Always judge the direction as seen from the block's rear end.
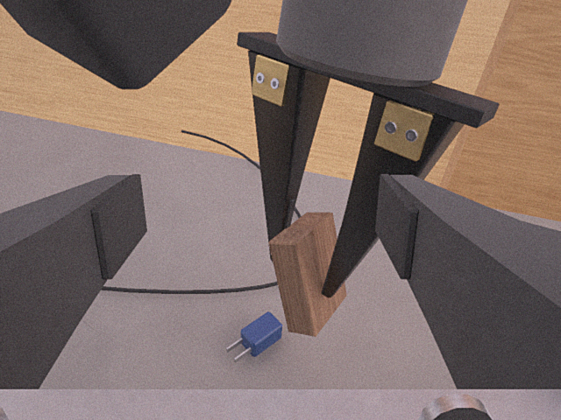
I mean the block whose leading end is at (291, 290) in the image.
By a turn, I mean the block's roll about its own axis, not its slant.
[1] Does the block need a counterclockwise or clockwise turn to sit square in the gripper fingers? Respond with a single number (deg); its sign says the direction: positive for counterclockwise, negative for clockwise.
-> 25
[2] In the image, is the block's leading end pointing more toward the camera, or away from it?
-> Toward
